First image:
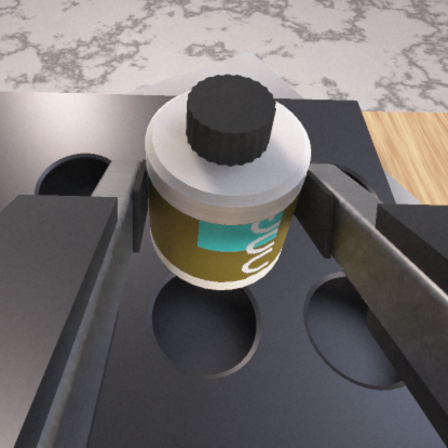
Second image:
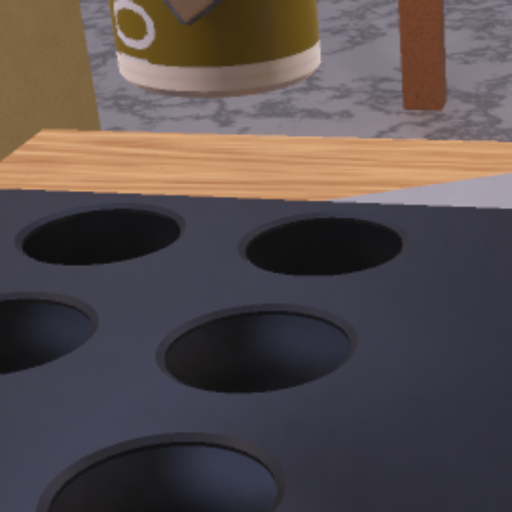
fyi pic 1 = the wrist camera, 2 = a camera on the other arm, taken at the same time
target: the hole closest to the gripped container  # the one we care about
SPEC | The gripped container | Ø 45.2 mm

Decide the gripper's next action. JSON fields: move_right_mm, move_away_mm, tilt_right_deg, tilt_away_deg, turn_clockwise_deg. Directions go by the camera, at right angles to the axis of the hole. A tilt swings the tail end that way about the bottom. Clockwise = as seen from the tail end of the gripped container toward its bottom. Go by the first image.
{"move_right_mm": -0.3, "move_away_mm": -1.0, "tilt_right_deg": 0, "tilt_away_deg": 0, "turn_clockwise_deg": 0}
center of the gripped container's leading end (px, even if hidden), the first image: (215, 229)
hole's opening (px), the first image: (203, 316)
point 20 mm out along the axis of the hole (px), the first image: (206, 296)
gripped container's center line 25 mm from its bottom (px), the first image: (220, 185)
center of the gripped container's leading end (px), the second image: (222, 72)
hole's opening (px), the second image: (257, 345)
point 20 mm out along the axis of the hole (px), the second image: (249, 273)
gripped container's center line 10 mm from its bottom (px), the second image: (217, 27)
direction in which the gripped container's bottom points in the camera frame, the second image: [0.00, 0.85, 0.52]
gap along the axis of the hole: 69.5 mm
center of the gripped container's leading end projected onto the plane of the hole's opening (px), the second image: (254, 344)
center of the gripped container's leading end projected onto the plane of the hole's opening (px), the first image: (204, 314)
